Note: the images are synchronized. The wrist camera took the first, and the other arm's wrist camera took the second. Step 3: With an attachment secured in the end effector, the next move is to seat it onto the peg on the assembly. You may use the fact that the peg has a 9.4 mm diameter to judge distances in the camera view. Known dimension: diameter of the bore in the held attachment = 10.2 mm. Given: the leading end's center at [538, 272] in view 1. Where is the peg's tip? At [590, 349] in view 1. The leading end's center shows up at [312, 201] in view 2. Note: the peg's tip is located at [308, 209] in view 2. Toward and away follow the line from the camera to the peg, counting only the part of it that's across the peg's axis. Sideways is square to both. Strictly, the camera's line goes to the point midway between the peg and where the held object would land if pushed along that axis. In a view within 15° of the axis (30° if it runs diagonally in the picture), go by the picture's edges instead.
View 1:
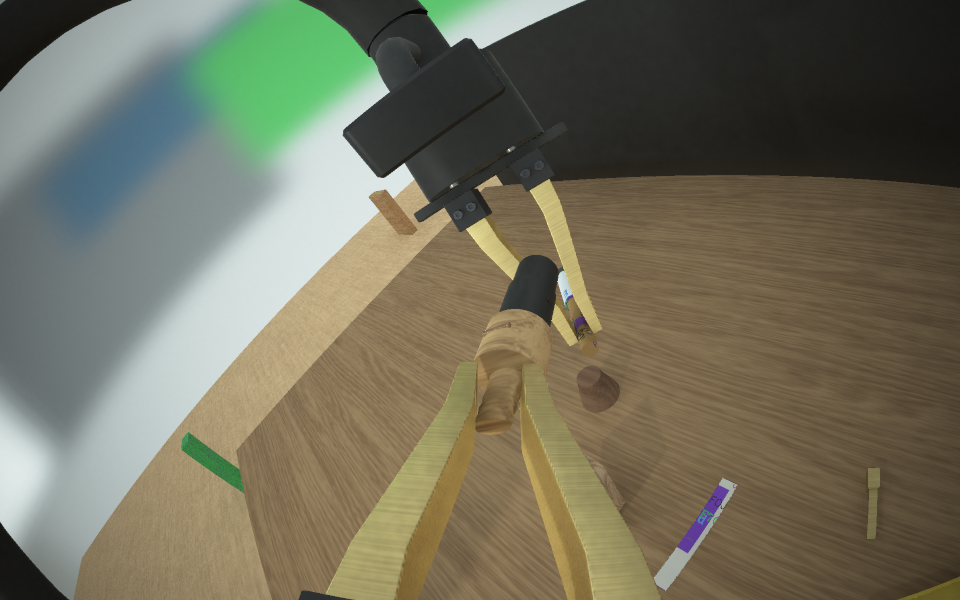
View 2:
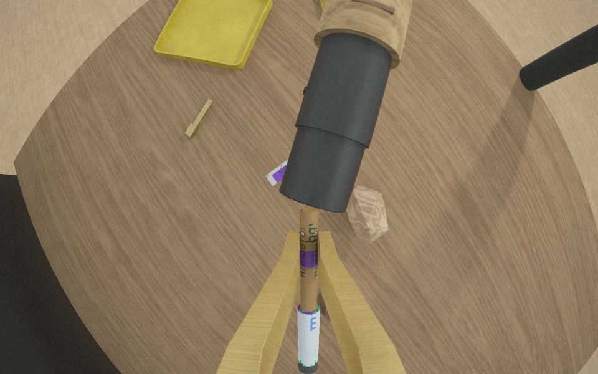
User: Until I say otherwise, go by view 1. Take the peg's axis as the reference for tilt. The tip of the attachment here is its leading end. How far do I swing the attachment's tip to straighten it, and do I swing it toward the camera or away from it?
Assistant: 8°, away from the camera
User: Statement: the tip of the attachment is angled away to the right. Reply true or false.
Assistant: true
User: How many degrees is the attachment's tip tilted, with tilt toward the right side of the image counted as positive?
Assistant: 16°
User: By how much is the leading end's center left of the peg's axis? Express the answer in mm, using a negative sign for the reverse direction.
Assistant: +13.7
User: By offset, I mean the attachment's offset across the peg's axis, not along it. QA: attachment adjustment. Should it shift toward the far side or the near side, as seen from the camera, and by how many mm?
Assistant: Far side, 58.2 mm
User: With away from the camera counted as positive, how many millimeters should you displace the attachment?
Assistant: 58.2 mm
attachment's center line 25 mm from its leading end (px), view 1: [528, 306]
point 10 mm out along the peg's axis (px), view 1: [593, 359]
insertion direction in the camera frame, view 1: [0.05, -0.41, 0.91]
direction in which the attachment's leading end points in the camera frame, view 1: [0.27, -0.58, 0.77]
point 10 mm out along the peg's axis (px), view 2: [308, 190]
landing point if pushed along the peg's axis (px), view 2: [312, 262]
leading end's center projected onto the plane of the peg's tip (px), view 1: [535, 259]
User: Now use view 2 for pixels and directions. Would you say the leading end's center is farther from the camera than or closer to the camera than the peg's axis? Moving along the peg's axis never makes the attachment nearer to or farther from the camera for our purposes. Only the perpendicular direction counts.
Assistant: closer
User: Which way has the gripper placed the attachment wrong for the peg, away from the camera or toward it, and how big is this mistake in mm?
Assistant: Toward the camera, 59.8 mm.
